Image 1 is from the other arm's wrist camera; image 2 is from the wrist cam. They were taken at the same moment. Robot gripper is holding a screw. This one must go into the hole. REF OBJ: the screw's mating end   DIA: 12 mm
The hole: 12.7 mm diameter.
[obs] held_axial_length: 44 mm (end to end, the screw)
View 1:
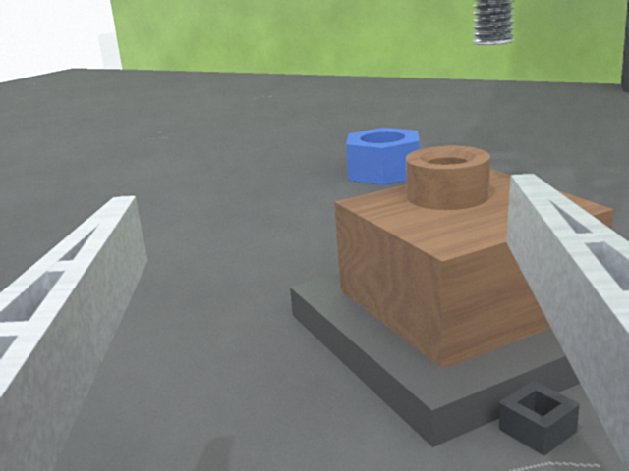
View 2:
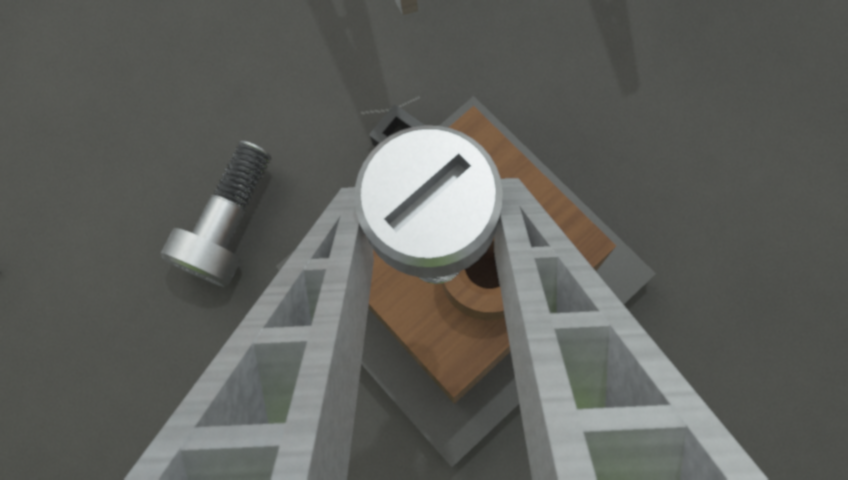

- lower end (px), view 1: x=492, y=42
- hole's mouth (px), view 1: x=447, y=156
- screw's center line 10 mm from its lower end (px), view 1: x=493, y=6
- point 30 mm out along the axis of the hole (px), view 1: x=447, y=55
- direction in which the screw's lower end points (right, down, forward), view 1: [0.07, 0.93, 0.36]
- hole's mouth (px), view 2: x=489, y=262
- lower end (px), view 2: x=436, y=256
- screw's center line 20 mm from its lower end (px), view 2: x=433, y=232
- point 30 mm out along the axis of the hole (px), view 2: x=494, y=230
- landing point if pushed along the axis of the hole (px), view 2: x=439, y=287
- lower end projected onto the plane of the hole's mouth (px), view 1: x=490, y=151
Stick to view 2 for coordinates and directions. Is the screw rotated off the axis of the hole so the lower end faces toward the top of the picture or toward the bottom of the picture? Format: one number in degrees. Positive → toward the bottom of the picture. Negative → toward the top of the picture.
-0.8
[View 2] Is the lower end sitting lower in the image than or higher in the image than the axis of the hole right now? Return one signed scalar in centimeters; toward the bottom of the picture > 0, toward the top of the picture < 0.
0.63
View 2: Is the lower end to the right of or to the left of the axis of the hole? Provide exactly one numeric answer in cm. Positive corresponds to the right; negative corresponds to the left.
-1.24
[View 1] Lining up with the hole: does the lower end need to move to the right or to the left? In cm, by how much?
left, 1.27 cm
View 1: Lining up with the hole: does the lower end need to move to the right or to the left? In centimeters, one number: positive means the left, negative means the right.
1.27
